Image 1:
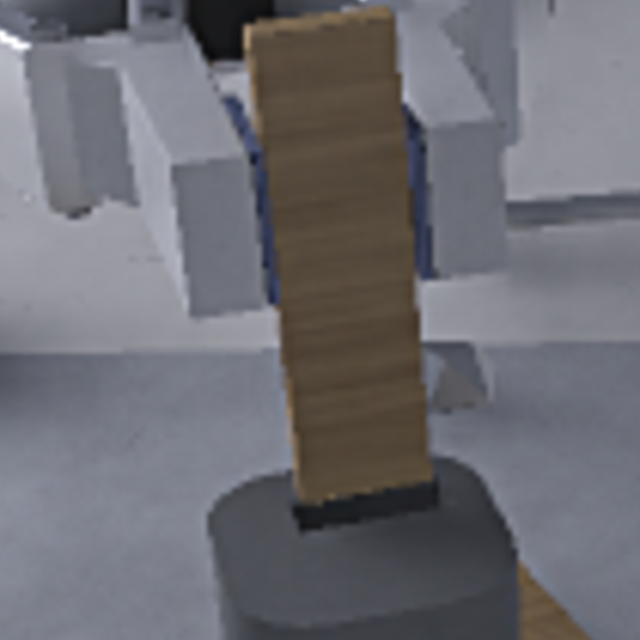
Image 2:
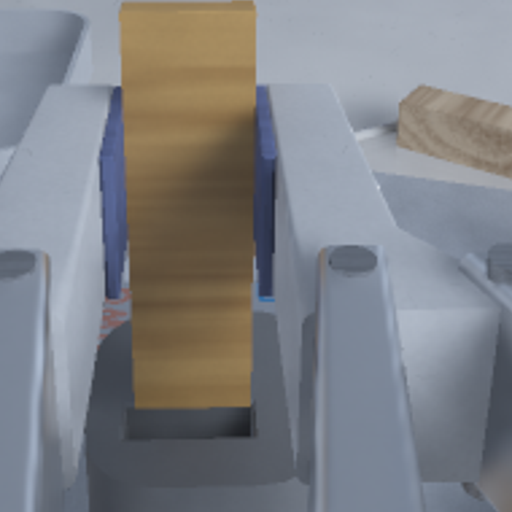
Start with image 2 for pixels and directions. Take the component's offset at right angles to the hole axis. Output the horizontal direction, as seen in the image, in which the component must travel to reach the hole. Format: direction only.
left

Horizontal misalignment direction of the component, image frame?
right

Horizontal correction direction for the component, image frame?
left
